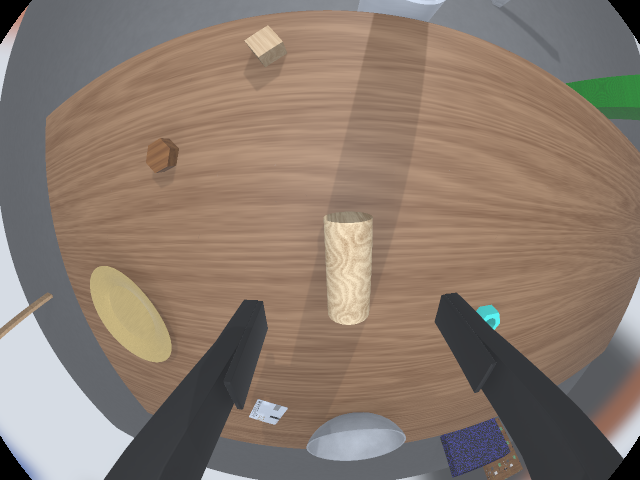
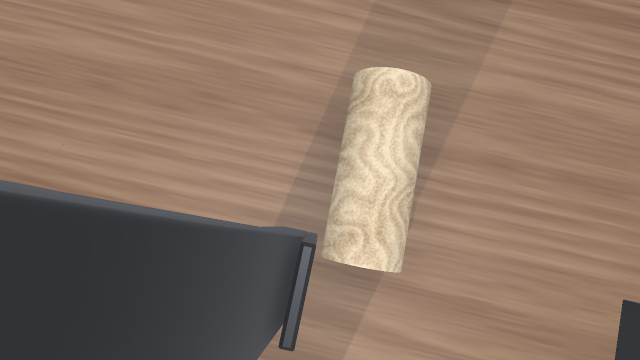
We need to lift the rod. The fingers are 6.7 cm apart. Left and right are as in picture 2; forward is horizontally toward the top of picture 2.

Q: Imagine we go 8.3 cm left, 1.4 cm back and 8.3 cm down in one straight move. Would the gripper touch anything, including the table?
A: No.
